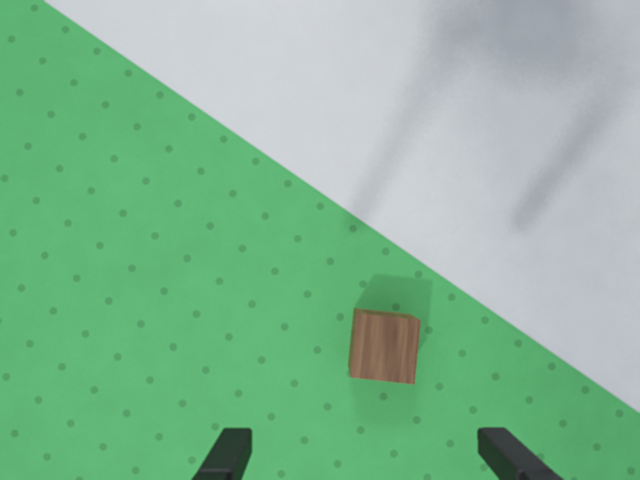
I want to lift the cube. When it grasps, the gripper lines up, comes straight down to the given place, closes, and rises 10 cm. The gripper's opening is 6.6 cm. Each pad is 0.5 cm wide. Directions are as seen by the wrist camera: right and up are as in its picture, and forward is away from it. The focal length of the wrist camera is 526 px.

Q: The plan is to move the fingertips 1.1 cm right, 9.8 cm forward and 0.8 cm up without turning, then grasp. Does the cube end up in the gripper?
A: Yes

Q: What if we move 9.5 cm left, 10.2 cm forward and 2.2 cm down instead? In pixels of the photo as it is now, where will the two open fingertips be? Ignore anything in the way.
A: [85, 406] and [220, 406]

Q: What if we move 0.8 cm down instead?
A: [252, 467] and [476, 467]

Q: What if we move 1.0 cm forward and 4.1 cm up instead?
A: [256, 297] and [467, 297]
